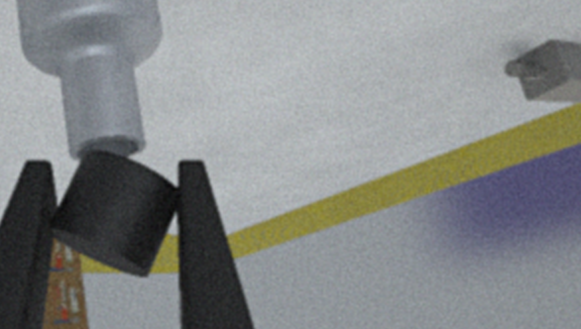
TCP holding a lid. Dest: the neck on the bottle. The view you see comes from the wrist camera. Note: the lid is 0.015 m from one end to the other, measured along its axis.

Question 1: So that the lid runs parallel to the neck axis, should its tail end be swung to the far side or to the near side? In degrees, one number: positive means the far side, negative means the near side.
0
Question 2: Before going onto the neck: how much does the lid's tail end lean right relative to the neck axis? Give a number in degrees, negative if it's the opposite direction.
-32
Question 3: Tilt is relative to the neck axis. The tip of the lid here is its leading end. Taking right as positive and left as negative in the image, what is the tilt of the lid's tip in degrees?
32°
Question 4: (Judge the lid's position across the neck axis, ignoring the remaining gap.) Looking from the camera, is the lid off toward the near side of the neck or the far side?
Near side
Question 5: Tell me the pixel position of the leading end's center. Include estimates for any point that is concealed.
(133, 176)
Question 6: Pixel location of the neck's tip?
(107, 151)
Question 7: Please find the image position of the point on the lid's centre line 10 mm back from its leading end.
(109, 225)
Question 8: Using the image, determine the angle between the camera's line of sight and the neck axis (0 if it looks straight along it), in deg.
70°
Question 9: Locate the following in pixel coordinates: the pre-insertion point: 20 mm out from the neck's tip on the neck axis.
(122, 254)
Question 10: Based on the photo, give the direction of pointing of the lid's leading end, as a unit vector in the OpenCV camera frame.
[0.40, -0.87, 0.29]
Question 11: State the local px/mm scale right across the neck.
5.3
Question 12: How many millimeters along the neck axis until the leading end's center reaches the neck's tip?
7.3 mm
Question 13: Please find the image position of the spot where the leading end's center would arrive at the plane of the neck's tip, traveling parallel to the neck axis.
(127, 138)
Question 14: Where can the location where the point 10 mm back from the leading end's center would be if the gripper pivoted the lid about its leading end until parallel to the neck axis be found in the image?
(141, 229)
